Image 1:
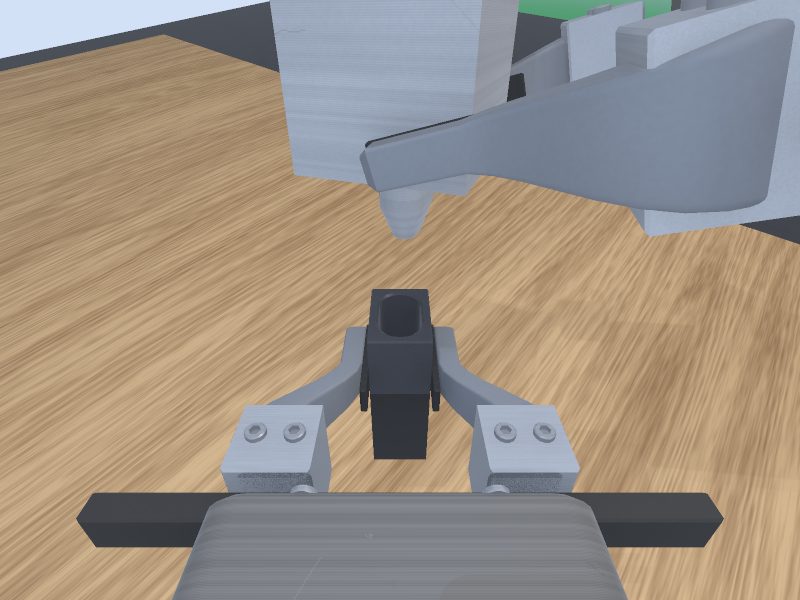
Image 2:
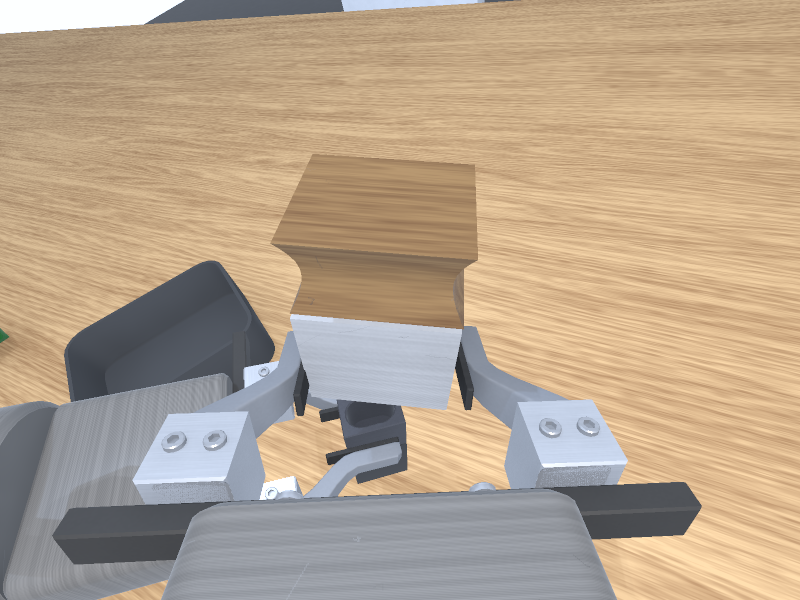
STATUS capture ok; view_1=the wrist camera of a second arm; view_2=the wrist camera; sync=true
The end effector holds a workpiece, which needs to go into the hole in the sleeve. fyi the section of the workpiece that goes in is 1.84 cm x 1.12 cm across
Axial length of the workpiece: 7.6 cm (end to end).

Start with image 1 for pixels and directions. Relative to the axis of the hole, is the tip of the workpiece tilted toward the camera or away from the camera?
toward
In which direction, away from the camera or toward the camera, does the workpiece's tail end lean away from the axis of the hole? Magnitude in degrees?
away, 3 degrees
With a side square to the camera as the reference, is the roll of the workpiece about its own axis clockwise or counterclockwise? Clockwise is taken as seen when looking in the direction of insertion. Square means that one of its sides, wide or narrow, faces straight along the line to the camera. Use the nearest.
clockwise
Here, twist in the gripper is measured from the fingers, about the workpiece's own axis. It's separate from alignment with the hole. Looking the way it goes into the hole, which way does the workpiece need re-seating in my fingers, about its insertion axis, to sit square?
Counterclockwise
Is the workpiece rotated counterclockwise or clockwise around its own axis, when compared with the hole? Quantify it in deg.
clockwise, 21 degrees
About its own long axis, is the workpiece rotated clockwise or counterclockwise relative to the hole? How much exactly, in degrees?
clockwise, 21 degrees
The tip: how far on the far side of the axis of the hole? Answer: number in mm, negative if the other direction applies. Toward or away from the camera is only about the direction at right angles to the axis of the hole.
7.4
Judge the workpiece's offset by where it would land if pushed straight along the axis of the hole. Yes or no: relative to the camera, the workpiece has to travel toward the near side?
Yes
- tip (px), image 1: [407, 231]
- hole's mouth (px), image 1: [400, 313]
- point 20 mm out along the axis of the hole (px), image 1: [400, 250]
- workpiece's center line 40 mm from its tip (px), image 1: [408, 56]
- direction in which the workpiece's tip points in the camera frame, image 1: [0.00, 0.83, 0.55]
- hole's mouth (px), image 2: [370, 410]
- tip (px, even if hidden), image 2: [386, 381]
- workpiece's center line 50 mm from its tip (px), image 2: [385, 282]
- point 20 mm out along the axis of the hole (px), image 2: [365, 384]
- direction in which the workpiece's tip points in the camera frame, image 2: [-0.02, 0.67, 0.74]
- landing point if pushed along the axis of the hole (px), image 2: [389, 409]
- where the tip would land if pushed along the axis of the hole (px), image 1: [406, 297]
